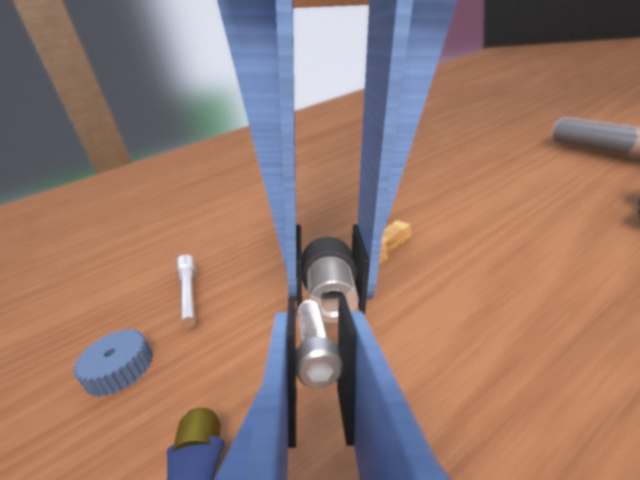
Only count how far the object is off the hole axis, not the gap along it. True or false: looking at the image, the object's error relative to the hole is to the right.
False
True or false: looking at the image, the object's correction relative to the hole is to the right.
True
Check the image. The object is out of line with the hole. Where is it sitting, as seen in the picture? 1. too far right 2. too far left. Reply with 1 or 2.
2
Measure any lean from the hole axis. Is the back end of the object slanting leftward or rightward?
It slants rightward.
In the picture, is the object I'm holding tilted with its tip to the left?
Yes
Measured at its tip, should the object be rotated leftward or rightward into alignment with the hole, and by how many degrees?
Rightward, 4°
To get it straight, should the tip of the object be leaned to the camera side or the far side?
Lean it 4° to the camera side.
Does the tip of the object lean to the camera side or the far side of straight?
It leans to the far side, by 4°.
